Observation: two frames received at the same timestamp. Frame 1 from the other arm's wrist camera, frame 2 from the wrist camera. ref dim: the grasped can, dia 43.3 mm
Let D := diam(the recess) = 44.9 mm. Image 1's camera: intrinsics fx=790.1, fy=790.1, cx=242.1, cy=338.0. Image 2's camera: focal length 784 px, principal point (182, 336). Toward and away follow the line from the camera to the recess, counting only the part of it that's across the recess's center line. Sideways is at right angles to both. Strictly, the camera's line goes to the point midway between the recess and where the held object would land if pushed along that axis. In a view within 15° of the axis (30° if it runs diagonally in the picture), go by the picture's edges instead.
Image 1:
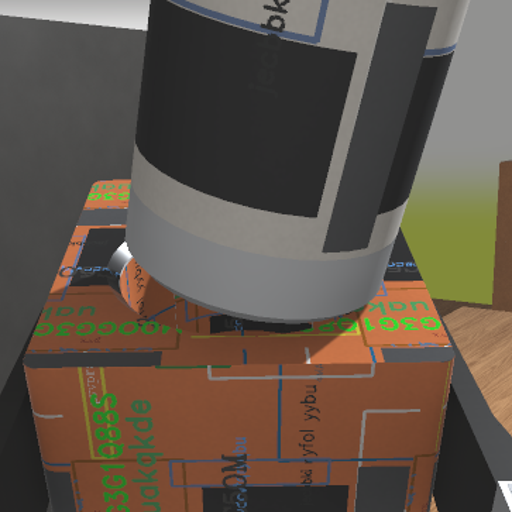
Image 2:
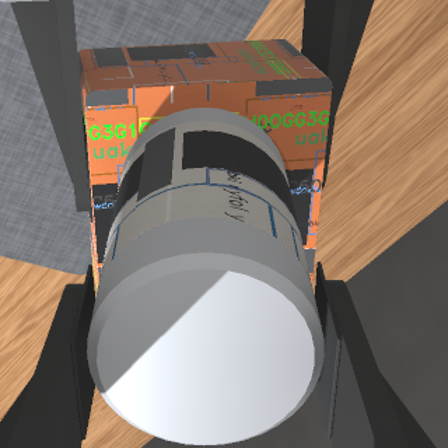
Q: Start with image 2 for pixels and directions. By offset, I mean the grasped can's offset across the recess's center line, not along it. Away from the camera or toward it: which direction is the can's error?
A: Toward the camera.
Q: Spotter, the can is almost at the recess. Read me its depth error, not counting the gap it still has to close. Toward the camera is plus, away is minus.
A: +6.4 mm
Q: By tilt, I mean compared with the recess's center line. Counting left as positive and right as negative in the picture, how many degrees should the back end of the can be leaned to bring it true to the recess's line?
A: -10°
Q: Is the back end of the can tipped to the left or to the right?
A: left
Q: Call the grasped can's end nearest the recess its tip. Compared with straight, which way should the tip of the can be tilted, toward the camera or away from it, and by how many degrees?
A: Toward the camera, 4°
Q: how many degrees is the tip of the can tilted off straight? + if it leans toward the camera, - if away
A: -4°
